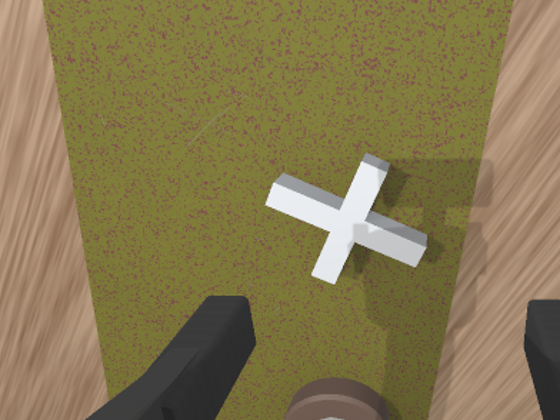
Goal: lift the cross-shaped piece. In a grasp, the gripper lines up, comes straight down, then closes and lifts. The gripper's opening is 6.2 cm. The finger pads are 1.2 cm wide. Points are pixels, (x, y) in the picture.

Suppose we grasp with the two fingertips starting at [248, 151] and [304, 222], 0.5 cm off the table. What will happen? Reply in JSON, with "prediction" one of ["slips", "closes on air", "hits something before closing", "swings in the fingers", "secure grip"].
{"prediction": "slips"}
